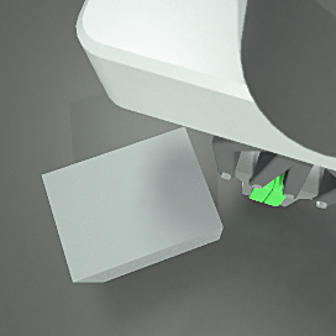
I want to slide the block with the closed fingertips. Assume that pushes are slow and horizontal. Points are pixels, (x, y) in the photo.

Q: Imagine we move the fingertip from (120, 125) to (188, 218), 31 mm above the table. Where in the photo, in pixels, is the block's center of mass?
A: (140, 211)

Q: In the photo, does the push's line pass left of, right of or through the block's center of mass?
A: Right of it

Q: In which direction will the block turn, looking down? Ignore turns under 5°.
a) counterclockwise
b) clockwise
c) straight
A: b
